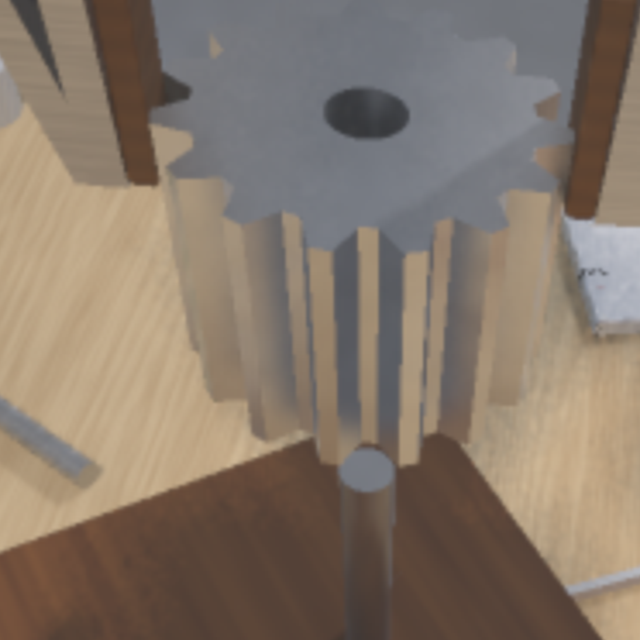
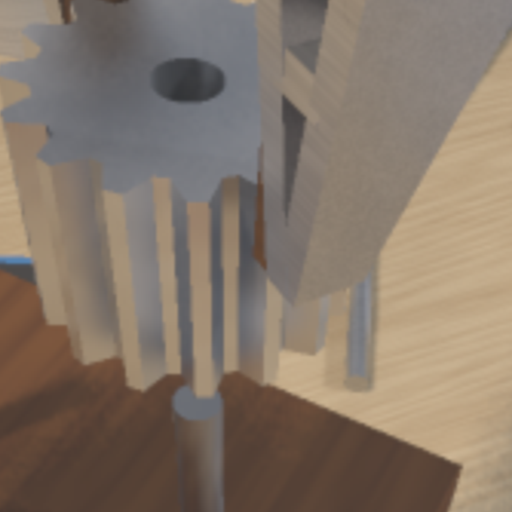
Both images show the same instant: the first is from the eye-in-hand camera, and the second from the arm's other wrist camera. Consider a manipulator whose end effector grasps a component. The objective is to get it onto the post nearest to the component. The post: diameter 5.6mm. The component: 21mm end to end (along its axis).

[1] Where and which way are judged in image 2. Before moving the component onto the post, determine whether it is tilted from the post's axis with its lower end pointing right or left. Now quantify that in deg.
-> 0 degrees
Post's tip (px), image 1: (366, 470)
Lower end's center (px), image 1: (367, 335)
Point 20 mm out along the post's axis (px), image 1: (366, 319)
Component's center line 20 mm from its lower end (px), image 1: (366, 128)
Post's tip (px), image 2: (197, 401)
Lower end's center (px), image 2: (195, 280)
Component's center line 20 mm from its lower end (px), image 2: (188, 93)
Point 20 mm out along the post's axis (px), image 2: (191, 265)
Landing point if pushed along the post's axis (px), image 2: (199, 401)
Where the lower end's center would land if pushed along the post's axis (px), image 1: (367, 467)
